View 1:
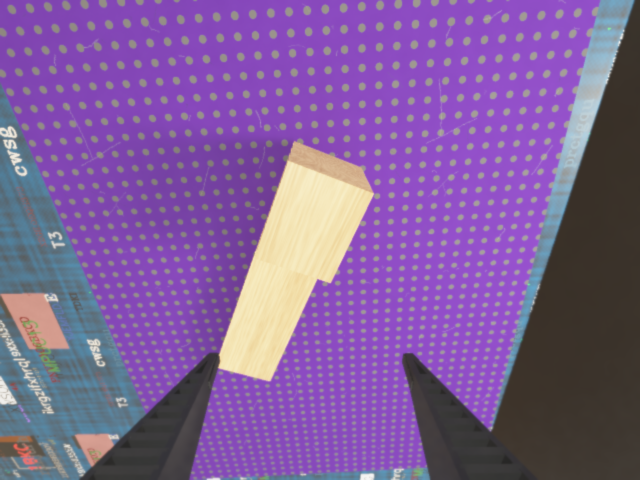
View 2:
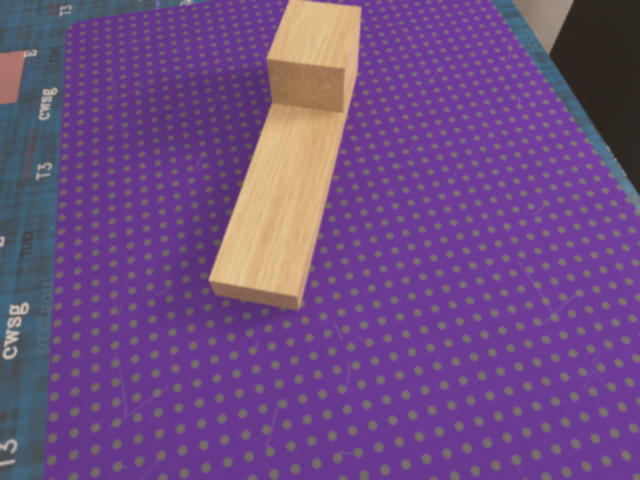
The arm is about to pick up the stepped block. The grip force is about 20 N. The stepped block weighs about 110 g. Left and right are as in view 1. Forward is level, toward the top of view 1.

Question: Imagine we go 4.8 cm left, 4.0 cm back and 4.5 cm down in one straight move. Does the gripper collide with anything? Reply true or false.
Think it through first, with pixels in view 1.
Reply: Path of the gripper's tip: [311, 357] to [229, 351]
Height above the table: 9.5 cm to 5.1 cm
Nothing is in the way.
Answer: false
